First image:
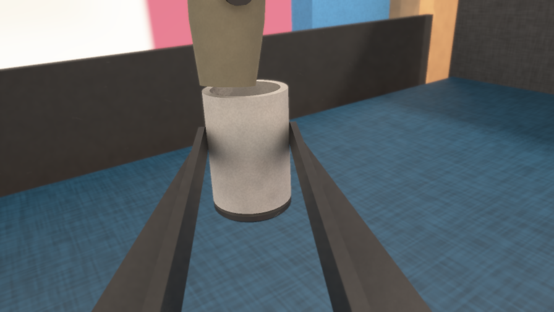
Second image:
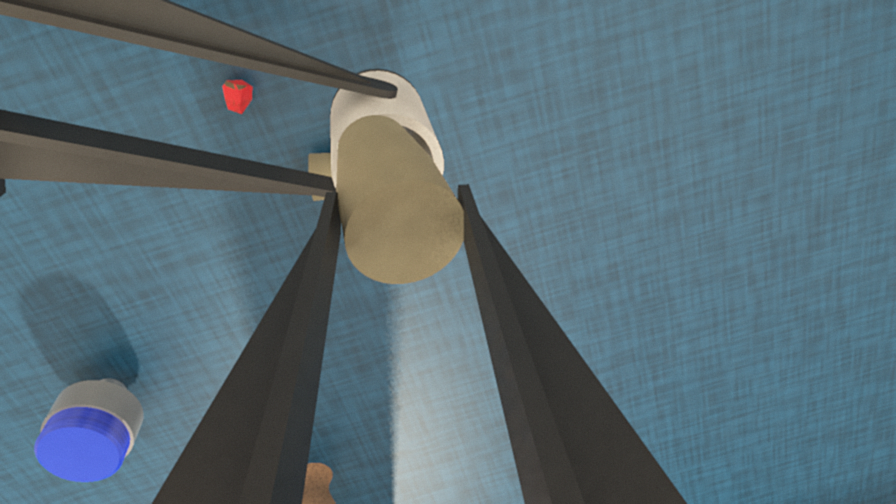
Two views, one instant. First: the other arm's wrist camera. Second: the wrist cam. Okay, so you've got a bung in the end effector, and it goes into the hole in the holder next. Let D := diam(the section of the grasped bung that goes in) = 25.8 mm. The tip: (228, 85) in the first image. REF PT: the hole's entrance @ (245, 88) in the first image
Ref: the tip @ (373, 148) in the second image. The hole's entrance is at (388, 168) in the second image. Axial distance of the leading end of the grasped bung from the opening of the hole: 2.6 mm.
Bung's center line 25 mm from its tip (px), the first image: (226, 10)
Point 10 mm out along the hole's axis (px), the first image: (243, 60)
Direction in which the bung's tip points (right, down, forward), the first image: [-0.01, 0.97, 0.24]
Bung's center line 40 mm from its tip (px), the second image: (403, 227)
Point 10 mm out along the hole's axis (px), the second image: (391, 182)
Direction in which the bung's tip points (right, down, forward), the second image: [-0.26, -0.56, 0.79]
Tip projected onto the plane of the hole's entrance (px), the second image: (373, 145)
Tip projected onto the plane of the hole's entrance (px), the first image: (228, 92)

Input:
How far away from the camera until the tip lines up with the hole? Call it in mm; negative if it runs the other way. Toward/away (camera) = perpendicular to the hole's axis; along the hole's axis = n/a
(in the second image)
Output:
7.5

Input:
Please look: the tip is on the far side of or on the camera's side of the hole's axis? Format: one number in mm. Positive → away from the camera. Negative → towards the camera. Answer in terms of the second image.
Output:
-7.5

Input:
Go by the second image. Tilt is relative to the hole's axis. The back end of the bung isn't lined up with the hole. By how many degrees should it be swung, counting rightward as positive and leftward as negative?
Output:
-5°

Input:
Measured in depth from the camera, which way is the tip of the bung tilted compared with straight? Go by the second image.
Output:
Toward the camera

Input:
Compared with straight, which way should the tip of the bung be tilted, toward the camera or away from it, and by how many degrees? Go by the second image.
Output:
Away from the camera, 6°
